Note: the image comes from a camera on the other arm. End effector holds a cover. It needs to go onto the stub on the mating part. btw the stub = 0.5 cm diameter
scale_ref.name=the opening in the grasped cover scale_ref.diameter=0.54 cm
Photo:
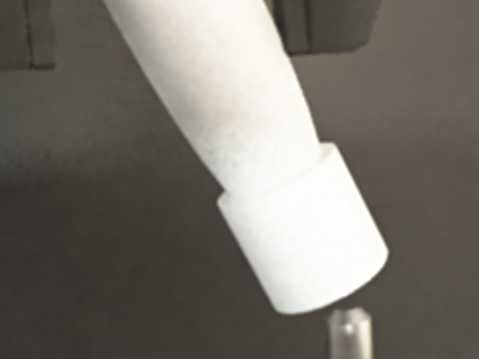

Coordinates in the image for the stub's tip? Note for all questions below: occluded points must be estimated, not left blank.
[346, 307]

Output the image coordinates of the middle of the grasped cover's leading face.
[331, 279]

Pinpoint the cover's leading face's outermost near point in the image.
[336, 301]

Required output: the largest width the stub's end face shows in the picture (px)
25 px

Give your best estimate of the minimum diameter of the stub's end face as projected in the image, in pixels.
6 px

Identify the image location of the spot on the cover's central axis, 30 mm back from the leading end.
[188, 6]

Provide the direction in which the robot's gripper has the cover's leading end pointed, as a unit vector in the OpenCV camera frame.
[0.40, 0.86, 0.31]

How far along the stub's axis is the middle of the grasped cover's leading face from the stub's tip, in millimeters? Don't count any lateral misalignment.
4 mm

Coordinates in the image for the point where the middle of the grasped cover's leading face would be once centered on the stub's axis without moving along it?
[343, 270]

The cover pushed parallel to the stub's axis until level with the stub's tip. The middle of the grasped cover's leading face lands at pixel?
[334, 318]

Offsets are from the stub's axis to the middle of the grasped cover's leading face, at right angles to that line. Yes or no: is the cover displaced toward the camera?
Yes

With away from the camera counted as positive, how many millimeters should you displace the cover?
4 mm

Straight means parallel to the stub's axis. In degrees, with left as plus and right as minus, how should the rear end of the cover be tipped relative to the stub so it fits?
-22°

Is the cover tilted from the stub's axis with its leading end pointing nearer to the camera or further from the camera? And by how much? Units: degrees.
Further, 7°

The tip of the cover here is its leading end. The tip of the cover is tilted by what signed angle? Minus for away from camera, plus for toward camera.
-7°

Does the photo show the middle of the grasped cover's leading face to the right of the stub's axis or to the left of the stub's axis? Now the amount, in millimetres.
Left, 1 mm

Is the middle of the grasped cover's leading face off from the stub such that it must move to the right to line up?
Yes
